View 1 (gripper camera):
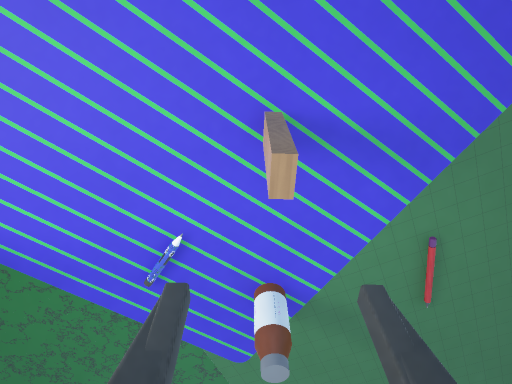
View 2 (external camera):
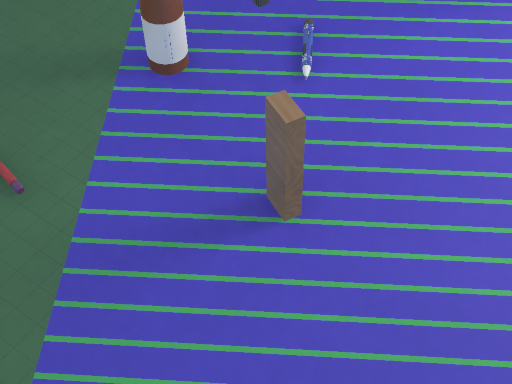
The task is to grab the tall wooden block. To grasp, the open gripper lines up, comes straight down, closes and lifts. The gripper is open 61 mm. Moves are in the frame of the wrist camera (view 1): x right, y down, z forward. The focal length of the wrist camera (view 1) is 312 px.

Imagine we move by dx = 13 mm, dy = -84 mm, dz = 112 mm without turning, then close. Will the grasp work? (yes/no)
no

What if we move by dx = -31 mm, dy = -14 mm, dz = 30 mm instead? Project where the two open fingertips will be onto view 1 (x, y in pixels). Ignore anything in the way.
(135, 241) and (269, 242)

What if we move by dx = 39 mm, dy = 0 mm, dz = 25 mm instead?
(290, 273) and (427, 275)
